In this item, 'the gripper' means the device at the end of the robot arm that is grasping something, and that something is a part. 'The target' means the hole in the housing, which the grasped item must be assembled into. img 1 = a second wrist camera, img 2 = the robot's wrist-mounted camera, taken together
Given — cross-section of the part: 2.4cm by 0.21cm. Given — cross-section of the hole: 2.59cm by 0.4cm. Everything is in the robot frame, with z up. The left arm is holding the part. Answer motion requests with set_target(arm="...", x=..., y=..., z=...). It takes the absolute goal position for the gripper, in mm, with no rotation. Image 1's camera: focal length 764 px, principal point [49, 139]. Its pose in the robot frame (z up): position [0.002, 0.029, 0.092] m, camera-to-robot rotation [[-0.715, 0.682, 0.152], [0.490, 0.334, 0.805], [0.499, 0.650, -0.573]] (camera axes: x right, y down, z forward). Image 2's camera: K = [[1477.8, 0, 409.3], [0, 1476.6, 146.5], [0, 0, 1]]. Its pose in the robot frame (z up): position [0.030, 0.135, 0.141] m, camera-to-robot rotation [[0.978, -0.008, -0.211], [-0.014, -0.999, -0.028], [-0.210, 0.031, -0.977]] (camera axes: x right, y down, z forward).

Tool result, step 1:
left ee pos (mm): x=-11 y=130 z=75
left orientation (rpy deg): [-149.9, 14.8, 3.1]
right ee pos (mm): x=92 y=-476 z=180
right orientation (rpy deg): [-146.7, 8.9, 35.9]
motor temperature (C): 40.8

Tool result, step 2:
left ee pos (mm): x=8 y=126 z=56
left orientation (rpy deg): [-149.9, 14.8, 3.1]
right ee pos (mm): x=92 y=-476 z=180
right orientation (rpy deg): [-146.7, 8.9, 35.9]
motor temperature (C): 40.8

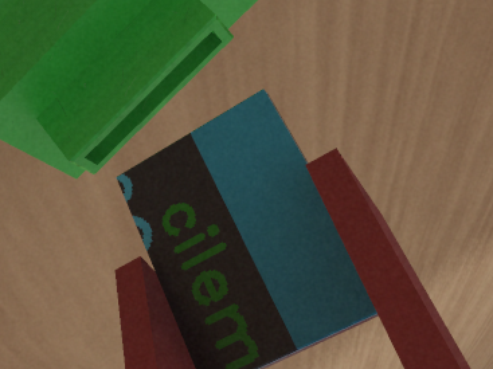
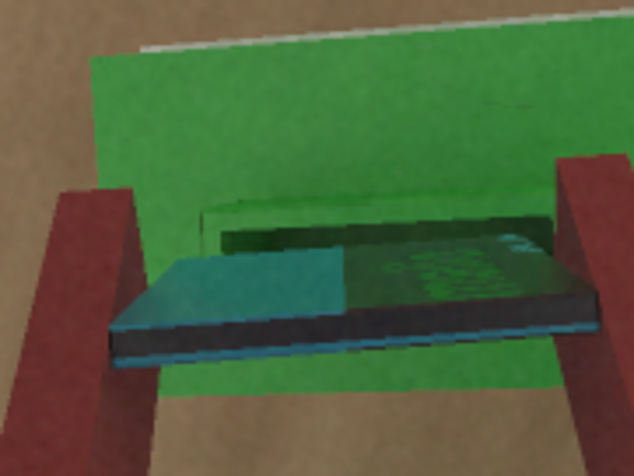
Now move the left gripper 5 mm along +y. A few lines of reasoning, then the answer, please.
Now at x=8 y=126 z=56
Move by x=0 y=5 z=0
x: 8 + 0 = 8
y: 126 + 5 = 131
z: 56 + 0 = 56
So: set_target(arm="left", x=8, y=131, z=56)

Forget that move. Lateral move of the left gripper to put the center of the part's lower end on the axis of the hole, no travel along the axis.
set_target(arm="left", x=8, y=126, z=56)

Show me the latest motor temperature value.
40.8 C

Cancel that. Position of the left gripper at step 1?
x=-11 y=130 z=75
